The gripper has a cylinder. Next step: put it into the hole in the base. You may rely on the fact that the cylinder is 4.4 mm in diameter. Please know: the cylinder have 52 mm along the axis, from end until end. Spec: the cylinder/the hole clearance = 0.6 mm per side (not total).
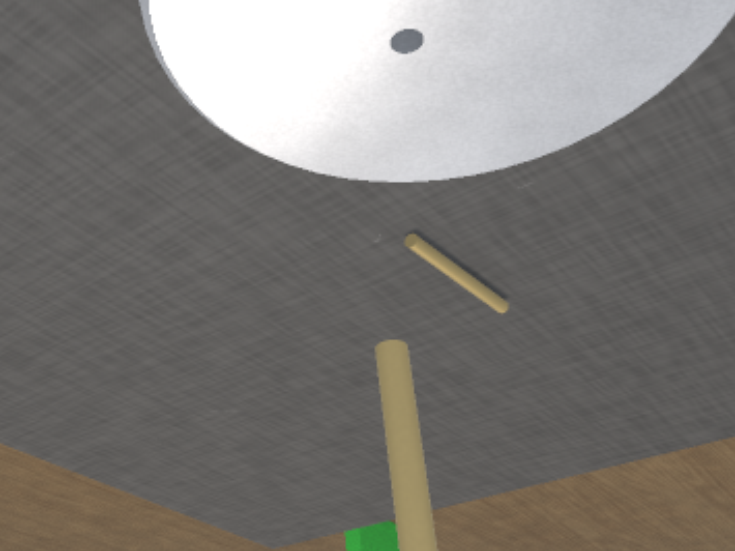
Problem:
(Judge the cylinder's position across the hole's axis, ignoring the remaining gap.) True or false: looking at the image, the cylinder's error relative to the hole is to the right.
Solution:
False
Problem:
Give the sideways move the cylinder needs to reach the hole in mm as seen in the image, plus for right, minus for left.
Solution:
+9 mm
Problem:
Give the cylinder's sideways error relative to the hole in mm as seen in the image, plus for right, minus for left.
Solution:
-9 mm
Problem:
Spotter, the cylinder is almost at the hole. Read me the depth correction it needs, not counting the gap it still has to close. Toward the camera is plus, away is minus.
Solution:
+6 mm
